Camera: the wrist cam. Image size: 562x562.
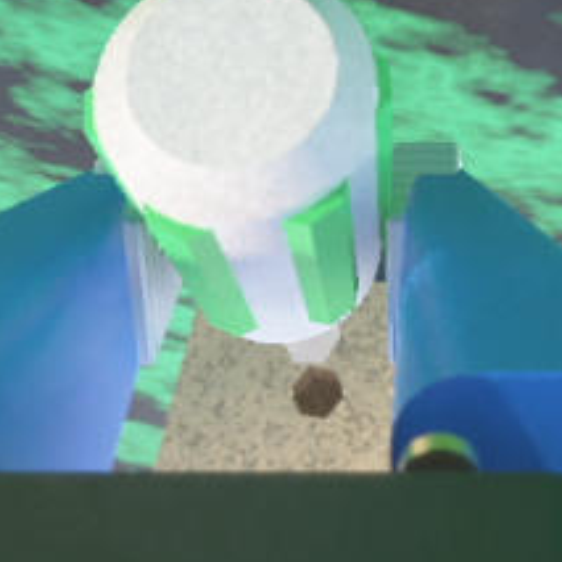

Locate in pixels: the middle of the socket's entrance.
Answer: [317, 392]
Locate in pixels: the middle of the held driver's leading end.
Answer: [310, 336]
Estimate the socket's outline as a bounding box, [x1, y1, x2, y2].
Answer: [291, 365, 343, 418]
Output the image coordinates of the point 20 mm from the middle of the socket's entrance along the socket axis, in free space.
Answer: [306, 369]
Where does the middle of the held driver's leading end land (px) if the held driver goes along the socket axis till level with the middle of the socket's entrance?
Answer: [323, 367]
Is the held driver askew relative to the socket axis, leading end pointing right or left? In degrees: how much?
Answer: 1° left
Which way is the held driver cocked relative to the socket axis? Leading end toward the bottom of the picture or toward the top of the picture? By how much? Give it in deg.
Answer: 0°
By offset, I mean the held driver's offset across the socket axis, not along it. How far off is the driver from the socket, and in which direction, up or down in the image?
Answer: 3.9 mm up
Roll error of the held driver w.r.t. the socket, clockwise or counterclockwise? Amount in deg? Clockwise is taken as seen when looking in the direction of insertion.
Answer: 10° counterclockwise
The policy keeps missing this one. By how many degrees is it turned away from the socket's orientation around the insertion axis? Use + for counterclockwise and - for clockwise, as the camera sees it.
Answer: 10°
